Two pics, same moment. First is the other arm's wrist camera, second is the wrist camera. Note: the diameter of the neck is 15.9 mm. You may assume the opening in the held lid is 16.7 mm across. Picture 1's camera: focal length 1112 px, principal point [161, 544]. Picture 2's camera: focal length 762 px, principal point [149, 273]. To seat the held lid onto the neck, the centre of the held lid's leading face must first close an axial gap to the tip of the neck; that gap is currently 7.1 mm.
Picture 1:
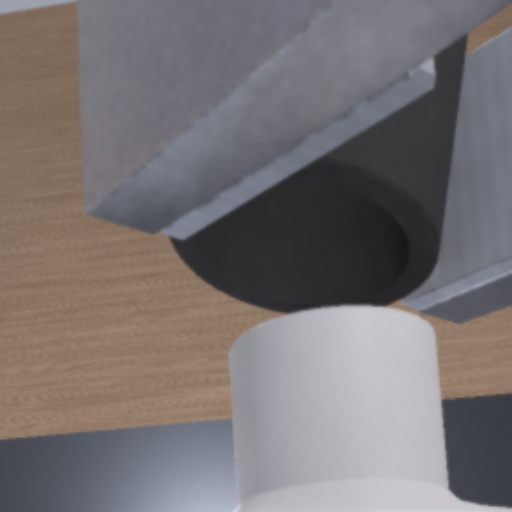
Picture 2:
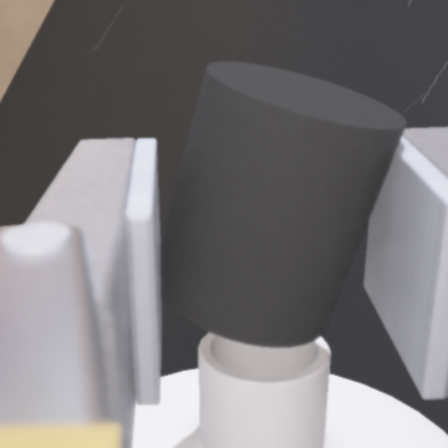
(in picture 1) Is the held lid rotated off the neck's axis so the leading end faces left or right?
Left
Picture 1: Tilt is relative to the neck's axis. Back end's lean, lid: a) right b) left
a
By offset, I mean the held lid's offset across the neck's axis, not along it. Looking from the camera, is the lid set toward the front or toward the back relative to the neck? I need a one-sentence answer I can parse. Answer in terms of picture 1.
It is set toward the front.
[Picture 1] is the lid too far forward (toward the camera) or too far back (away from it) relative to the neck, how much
too far forward, 3 mm
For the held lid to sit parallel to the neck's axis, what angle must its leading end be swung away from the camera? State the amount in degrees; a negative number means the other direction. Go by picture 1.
10
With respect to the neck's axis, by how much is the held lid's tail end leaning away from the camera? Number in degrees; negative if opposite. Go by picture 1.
10
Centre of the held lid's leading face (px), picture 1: [299, 246]
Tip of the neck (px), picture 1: [330, 343]
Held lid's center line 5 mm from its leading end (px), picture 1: [309, 192]
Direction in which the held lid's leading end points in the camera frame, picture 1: [-0.19, 0.93, -0.30]
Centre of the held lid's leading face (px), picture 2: [238, 298]
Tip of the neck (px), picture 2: [263, 347]
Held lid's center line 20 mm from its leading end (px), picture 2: [291, 136]
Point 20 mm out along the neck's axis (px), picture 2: [267, 191]
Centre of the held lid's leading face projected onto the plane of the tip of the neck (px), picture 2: [238, 350]
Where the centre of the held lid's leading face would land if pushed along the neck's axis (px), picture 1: [305, 334]
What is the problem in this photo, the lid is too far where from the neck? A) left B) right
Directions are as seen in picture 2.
A
